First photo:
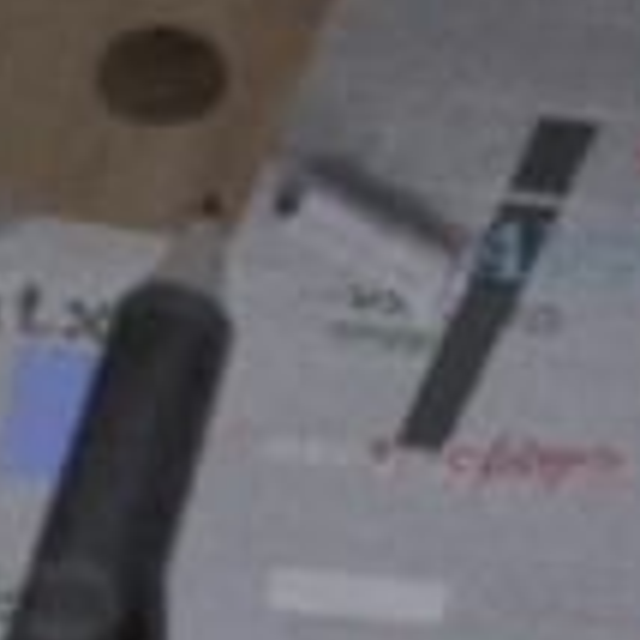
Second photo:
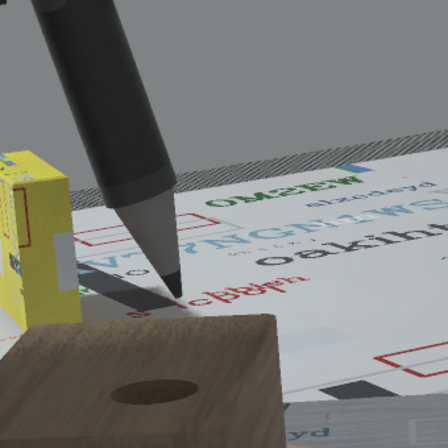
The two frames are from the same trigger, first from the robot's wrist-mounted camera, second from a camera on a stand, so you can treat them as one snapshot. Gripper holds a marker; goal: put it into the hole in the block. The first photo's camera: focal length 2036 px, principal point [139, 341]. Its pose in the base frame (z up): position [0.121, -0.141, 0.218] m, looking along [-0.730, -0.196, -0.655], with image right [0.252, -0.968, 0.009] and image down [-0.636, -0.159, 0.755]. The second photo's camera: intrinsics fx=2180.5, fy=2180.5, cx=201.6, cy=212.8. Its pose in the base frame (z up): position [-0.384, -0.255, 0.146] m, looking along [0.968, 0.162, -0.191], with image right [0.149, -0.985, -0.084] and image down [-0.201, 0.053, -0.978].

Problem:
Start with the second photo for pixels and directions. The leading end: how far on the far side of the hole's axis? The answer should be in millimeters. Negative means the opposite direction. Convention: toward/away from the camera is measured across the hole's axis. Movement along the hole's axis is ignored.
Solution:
-2.0

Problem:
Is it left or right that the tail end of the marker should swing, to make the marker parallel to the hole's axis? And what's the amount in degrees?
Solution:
right, 14.3 degrees
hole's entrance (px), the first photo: [161, 77]
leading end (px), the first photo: [214, 198]
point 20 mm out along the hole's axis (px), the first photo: [164, 204]
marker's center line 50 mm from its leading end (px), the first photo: [98, 570]
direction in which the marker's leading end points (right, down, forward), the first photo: [0.24, -0.73, 0.64]
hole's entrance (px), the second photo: [154, 391]
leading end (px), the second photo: [178, 297]
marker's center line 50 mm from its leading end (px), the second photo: [79, 20]
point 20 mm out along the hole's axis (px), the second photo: [143, 278]
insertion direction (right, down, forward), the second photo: [0.08, 0.98, 0.19]
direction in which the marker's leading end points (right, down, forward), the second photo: [0.33, 0.92, 0.20]
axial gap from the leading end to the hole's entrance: 16.7 mm
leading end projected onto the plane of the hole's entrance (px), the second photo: [187, 391]
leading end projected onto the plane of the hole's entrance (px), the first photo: [209, 93]
